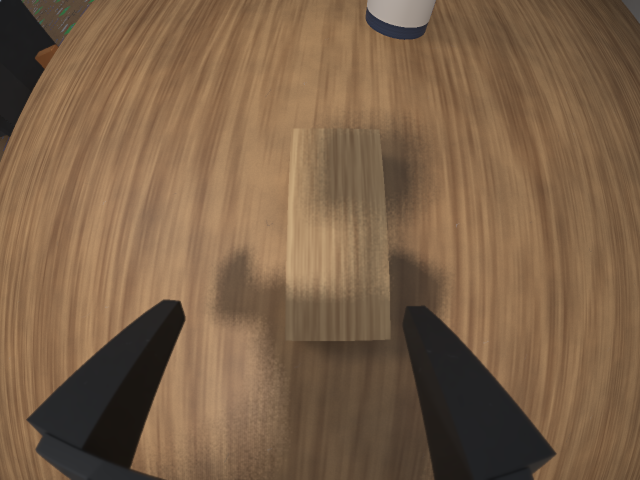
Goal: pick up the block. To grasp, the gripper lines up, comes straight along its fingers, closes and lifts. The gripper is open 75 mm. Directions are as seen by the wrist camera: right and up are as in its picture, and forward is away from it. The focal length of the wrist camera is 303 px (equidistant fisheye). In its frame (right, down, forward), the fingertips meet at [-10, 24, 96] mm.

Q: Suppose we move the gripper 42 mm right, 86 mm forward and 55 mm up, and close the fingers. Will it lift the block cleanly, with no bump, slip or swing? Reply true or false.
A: false

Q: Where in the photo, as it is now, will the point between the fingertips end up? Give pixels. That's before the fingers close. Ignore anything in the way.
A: [372, 188]
